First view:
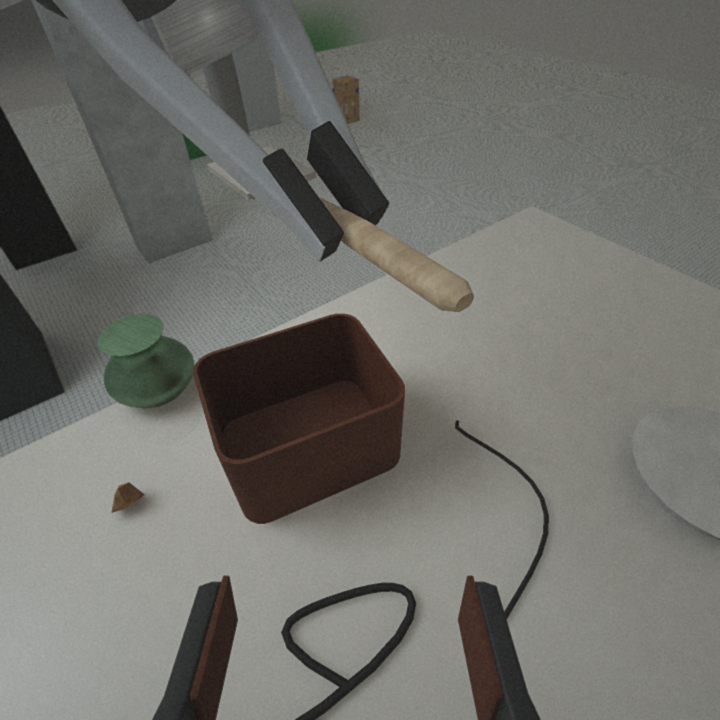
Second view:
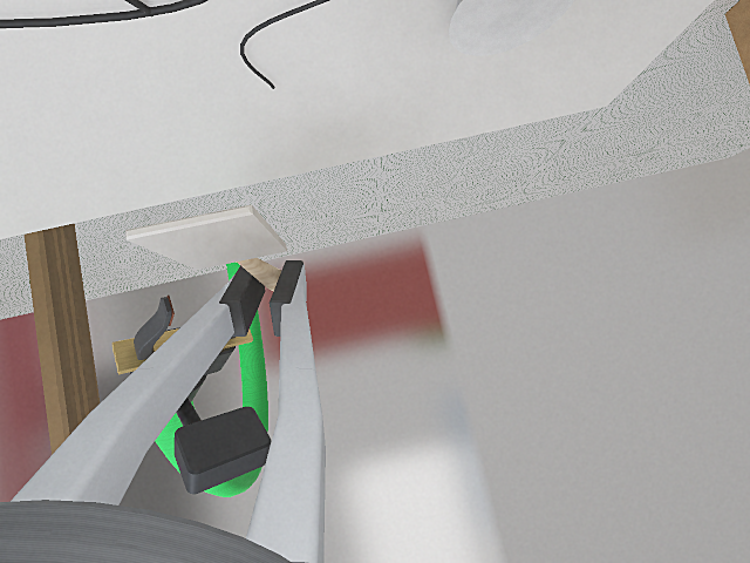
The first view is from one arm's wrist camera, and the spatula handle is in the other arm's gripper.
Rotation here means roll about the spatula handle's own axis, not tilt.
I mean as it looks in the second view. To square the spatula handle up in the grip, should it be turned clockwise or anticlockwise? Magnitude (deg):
Clockwise, 11.9°
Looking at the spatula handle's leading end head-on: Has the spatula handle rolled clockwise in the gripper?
Yes
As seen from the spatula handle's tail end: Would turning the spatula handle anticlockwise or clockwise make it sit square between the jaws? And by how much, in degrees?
Clockwise, 11.9°
